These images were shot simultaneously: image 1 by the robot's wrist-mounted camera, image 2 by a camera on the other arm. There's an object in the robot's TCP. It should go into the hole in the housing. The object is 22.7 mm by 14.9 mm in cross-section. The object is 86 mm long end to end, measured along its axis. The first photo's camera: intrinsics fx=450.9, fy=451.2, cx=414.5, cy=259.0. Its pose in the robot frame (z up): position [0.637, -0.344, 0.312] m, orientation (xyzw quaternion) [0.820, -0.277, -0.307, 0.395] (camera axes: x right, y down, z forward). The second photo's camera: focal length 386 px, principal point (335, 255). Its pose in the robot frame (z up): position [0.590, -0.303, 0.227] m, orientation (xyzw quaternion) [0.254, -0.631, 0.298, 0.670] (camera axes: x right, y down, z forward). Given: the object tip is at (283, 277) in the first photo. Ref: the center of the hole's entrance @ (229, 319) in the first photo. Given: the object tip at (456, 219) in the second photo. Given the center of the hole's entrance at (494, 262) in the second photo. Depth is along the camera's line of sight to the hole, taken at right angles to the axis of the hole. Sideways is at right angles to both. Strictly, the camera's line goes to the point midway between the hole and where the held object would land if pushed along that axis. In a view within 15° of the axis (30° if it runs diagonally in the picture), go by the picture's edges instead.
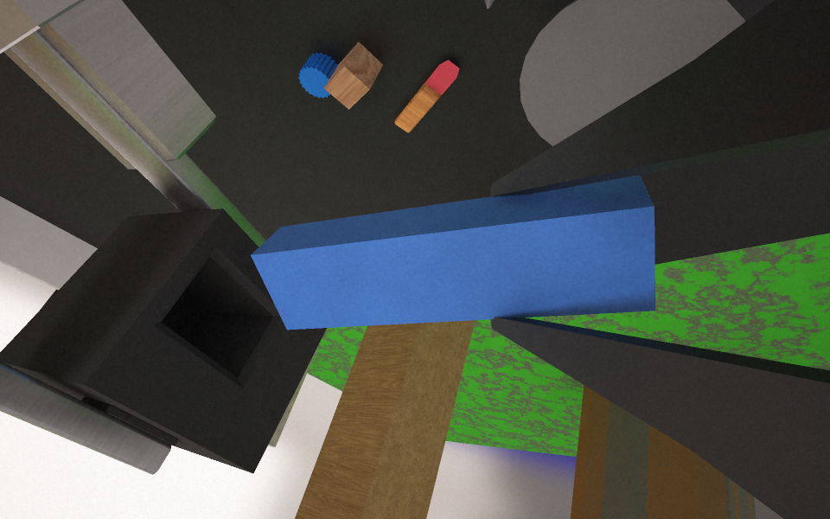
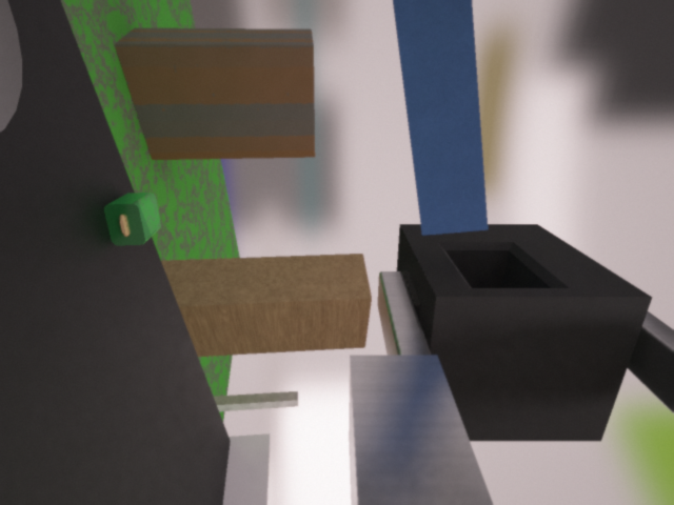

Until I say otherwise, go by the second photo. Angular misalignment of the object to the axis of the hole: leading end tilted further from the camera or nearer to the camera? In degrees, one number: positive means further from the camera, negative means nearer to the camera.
0
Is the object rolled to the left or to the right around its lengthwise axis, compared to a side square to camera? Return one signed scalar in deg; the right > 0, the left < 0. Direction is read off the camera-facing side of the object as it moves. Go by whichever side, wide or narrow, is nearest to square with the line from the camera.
-4
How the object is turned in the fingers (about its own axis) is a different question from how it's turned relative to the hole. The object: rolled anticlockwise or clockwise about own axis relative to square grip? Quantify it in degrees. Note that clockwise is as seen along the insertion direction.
31° anticlockwise
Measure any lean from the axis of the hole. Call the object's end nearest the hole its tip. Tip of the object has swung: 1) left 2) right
2
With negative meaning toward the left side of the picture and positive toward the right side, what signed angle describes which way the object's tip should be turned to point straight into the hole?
-12°
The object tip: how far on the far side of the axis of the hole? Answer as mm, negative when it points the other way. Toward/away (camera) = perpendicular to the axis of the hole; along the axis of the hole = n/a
-6.4
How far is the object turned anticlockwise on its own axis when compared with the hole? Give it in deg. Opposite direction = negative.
-19
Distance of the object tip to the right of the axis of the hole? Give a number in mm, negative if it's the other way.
-11.2
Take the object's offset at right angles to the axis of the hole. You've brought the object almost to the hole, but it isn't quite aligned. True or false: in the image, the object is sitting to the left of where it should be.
True
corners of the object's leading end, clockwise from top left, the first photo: (250, 255), (280, 226), (311, 296), (286, 329)
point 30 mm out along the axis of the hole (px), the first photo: (315, 328)
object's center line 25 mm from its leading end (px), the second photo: (446, 120)
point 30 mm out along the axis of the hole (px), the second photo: (513, 151)
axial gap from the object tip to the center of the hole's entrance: 12.9 mm
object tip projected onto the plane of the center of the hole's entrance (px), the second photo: (450, 264)
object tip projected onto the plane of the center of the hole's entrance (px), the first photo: (250, 276)
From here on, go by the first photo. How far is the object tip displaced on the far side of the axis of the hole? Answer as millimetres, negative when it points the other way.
5.2
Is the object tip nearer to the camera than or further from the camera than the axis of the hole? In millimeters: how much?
5.2 mm further
